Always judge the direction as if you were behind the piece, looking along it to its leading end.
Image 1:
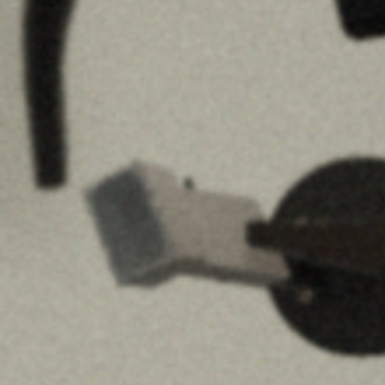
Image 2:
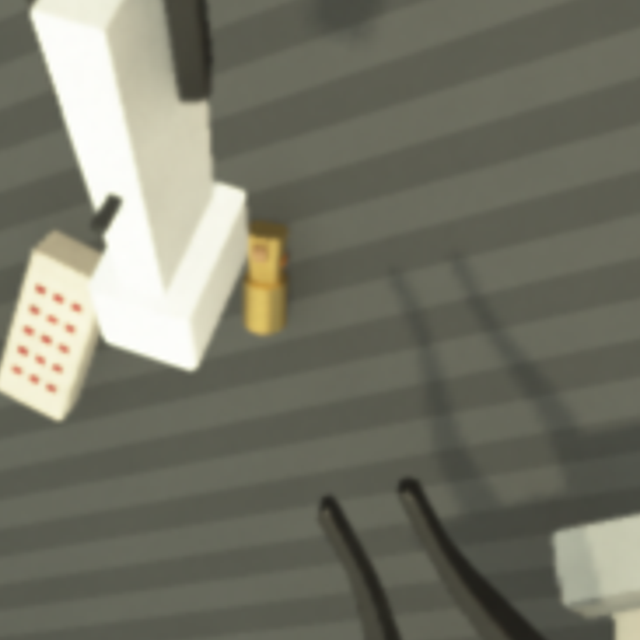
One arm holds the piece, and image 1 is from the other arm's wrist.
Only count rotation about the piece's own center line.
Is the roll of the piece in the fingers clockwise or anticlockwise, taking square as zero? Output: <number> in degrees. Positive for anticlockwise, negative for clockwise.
-20
